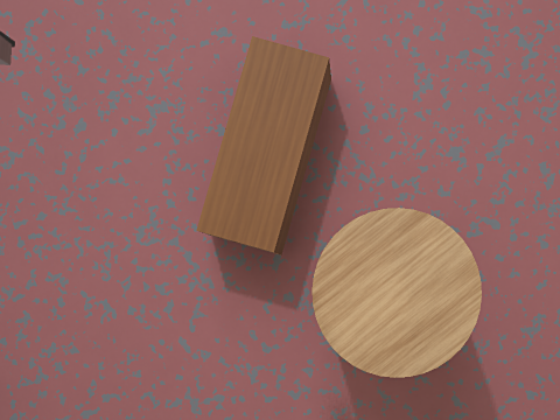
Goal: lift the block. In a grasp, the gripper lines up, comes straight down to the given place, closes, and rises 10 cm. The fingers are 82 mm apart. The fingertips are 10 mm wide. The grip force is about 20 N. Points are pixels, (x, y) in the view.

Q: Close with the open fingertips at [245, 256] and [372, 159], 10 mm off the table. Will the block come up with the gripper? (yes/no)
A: no
